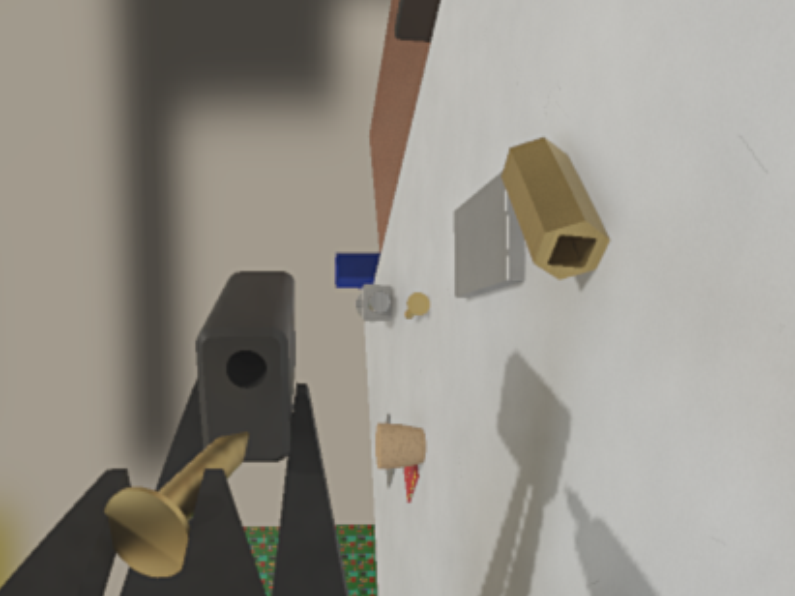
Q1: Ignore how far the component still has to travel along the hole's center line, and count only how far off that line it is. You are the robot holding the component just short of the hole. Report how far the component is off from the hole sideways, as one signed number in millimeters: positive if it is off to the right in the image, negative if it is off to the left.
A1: +2 mm
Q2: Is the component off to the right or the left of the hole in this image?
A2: The right
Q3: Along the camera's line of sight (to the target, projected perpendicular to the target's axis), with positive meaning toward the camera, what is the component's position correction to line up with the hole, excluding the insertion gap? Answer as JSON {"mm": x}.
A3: {"mm": 9}
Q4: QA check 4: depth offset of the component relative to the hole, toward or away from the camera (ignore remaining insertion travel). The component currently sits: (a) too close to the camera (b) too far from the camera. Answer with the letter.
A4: b
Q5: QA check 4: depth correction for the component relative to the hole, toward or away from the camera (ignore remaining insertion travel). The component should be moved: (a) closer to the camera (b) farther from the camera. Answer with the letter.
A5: a
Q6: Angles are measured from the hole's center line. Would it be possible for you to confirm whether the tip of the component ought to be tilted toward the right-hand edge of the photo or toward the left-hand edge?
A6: It ought to be tilted toward the left-hand edge.
